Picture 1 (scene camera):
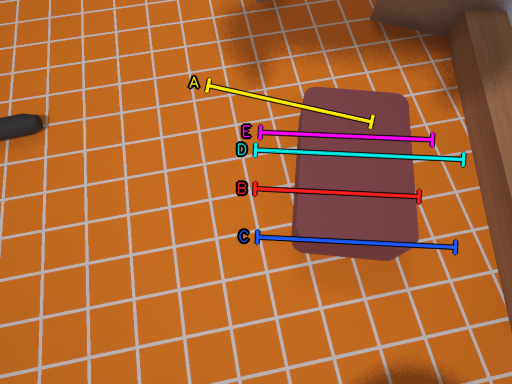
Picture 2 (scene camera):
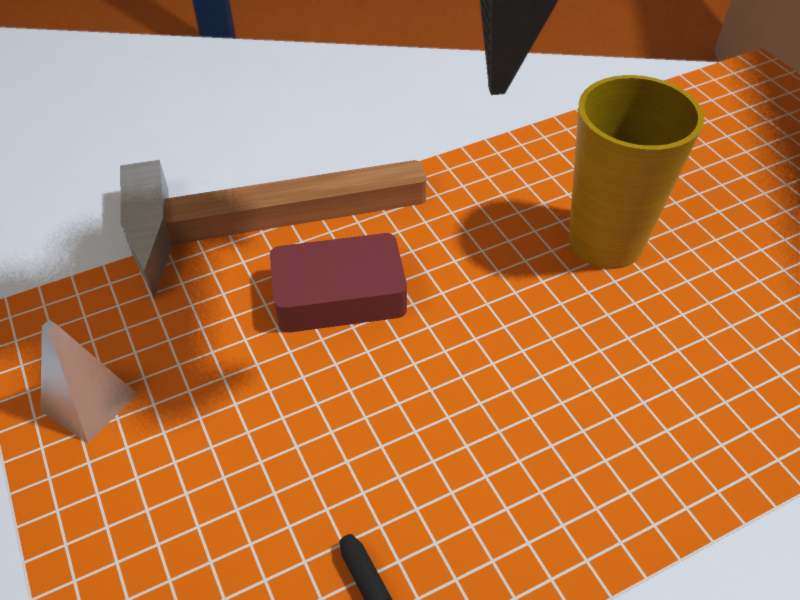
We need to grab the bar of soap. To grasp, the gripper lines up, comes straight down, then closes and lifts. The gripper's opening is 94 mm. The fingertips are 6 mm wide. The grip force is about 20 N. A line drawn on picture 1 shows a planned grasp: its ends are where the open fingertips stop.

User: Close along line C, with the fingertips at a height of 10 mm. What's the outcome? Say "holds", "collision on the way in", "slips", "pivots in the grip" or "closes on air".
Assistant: holds
